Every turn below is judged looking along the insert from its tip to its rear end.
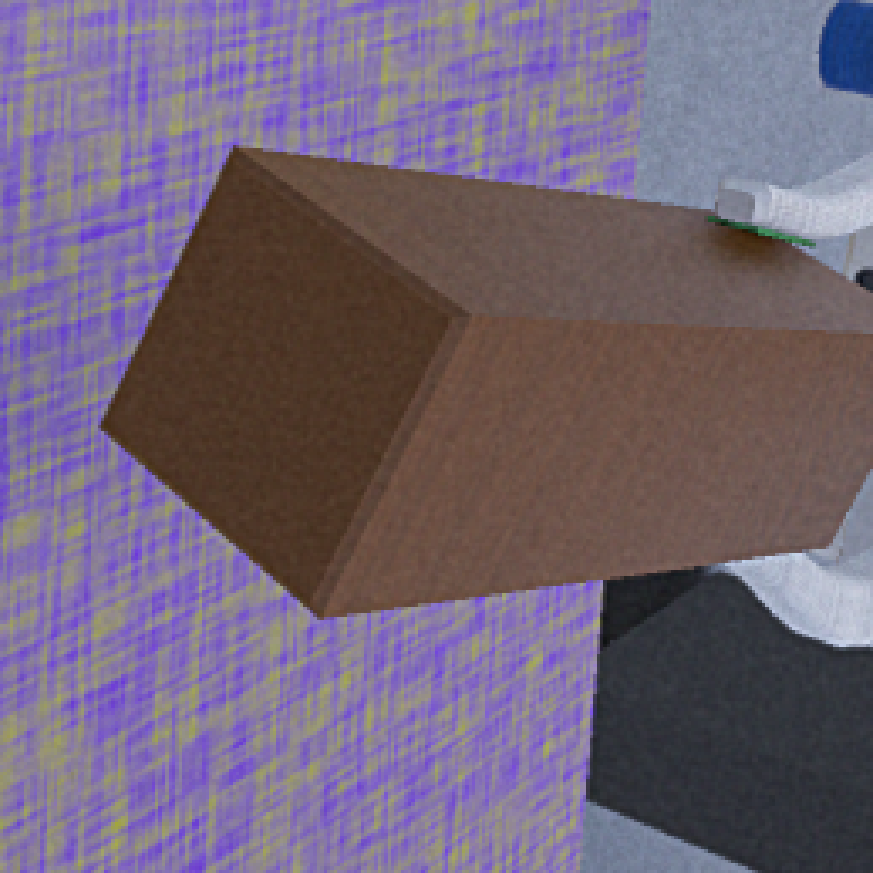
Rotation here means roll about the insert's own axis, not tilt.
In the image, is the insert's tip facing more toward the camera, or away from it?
Toward
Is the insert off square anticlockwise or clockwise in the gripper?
Clockwise
